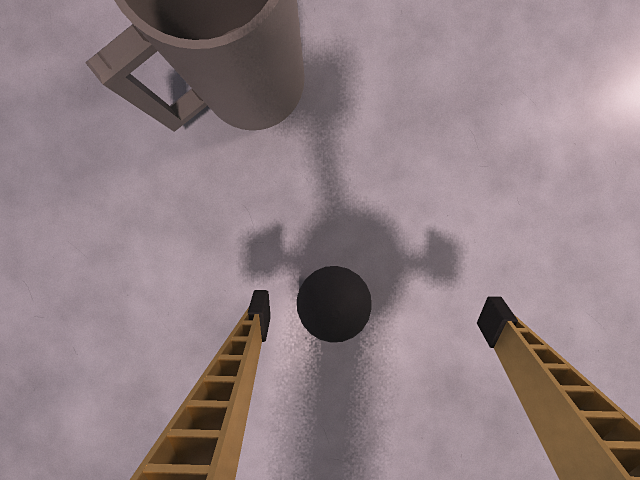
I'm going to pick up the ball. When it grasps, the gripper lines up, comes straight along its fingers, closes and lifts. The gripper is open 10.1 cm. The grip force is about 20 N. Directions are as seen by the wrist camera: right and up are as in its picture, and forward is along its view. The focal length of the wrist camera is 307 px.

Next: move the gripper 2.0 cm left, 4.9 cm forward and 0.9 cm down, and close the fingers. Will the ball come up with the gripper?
Yes.

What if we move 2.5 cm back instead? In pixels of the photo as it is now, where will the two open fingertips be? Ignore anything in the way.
(259, 317) and (514, 324)

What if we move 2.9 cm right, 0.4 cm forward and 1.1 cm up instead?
(329, 279) and (535, 285)

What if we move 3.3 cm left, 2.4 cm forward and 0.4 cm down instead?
(218, 301) and (399, 306)

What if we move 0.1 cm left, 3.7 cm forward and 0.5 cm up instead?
(277, 282) and (446, 287)

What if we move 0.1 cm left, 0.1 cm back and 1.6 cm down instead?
(266, 337) and (479, 343)

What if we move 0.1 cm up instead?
(269, 301) and (481, 307)

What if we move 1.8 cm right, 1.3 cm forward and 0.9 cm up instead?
(308, 282) and (503, 287)
